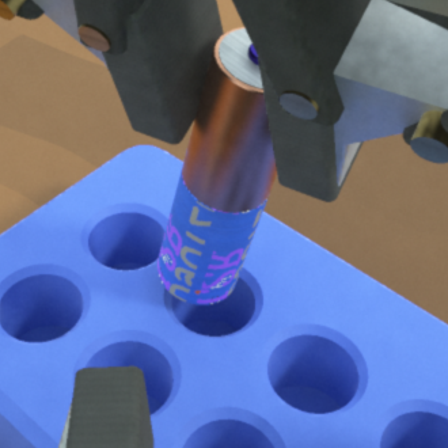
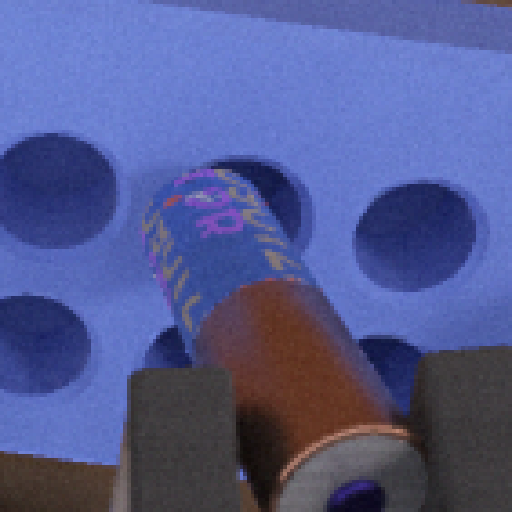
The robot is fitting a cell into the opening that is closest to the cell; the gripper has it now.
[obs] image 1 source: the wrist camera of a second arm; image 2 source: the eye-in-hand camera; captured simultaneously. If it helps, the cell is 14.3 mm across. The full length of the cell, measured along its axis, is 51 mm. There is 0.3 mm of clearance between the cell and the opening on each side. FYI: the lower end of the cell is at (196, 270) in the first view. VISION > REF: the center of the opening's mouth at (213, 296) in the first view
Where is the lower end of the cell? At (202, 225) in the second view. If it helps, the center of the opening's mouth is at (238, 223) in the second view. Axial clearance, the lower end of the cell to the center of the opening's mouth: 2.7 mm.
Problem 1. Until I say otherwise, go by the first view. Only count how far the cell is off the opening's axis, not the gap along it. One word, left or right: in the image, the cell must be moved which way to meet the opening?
right

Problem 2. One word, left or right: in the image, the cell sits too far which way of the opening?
left

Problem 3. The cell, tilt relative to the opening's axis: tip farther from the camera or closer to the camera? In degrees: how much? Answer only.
Farther, 5°

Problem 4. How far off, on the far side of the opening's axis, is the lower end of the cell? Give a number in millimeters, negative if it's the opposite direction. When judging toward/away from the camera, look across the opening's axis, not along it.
3

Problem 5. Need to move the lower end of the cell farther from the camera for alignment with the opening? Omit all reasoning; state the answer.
No
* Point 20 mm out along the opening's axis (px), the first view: (217, 215)
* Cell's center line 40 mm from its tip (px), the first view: (248, 109)
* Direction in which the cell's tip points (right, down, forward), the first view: [-0.18, 0.73, 0.66]
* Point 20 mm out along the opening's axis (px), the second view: (255, 315)
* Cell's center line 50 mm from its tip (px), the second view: (353, 500)
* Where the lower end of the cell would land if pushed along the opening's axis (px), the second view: (201, 213)
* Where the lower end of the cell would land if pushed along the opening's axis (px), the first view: (196, 281)

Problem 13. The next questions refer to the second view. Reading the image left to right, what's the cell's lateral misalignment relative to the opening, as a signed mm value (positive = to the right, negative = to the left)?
-4 mm

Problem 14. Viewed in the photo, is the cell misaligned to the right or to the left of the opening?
Left
